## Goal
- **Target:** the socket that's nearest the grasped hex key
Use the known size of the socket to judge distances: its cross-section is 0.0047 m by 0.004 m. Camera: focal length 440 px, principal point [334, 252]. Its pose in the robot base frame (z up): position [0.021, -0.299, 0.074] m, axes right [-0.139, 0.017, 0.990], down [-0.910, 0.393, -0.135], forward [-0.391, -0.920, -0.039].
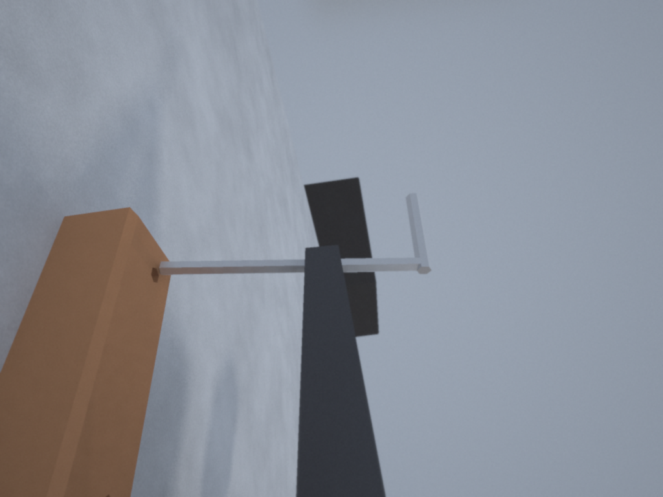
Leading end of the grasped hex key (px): [161, 268]
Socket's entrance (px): [155, 275]
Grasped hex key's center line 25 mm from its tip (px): [251, 266]
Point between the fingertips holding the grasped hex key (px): [322, 256]
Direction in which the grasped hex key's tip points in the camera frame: [-1.00, 0.02, 0.00]
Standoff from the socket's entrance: 1.4 mm
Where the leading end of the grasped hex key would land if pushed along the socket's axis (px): [156, 269]
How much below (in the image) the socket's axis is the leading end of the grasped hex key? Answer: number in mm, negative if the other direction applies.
-1.6
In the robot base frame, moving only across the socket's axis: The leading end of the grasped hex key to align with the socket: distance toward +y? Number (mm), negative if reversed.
1.9
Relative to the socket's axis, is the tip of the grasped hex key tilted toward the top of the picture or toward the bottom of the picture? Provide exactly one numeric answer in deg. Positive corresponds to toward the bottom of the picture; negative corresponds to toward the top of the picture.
-7
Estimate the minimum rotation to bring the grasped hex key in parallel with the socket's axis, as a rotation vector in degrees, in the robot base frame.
[1, 7, 0]
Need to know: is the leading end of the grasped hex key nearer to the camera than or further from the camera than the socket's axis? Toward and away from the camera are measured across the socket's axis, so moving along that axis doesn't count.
Further
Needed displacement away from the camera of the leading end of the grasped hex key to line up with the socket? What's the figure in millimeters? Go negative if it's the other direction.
-1.3
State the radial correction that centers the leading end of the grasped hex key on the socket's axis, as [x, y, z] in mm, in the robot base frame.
[-1.0, 1.9, 0.0]
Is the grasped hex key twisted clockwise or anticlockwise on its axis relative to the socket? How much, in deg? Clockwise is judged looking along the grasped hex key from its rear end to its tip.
Can't tell exactly from this view: somewhere between 21 degrees clockwise and 11 degrees anticlockwise. I'd look again from closer, or from another side.
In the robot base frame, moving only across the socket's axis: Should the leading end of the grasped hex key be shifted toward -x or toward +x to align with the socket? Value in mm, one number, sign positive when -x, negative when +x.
1.0
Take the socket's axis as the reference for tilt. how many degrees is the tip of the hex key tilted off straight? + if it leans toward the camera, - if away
+2°
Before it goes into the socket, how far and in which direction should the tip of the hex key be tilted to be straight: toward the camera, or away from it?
2° away from the camera
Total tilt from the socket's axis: 7 degrees
